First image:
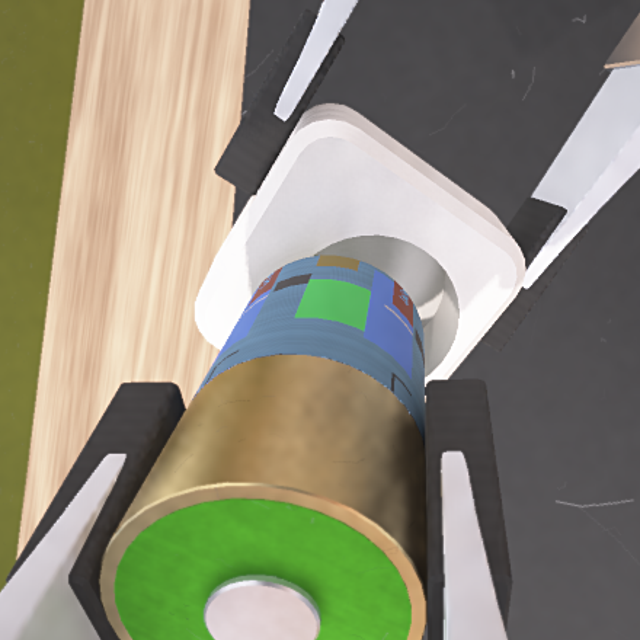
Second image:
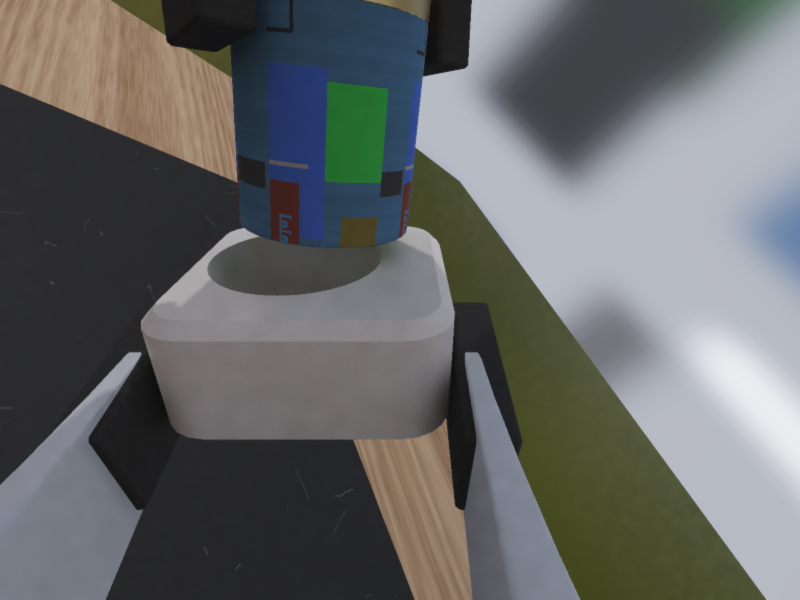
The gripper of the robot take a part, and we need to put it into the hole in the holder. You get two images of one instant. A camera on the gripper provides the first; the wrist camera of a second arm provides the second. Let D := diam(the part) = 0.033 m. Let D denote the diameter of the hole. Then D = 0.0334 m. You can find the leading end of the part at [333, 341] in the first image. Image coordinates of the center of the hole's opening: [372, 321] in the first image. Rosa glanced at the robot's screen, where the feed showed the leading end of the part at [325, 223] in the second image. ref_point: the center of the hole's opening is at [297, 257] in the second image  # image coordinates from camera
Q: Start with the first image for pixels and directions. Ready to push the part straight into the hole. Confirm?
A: No. Tilt the part's rear end 6 deg to the right, pivoting on its leading end. Move the part 7.3 mm to the right and 1.3 mm toward the viewer. Then guide it straight in.
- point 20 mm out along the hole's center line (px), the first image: [378, 373]
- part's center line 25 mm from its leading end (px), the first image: [314, 416]
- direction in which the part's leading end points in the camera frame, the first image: [0.02, -0.50, 0.87]
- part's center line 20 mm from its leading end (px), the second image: [328, 117]
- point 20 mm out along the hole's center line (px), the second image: [285, 152]
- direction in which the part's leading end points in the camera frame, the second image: [-0.10, 0.91, 0.41]
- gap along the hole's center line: 5.2 mm
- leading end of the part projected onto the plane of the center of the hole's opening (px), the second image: [327, 247]
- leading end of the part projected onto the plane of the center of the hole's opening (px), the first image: [334, 328]
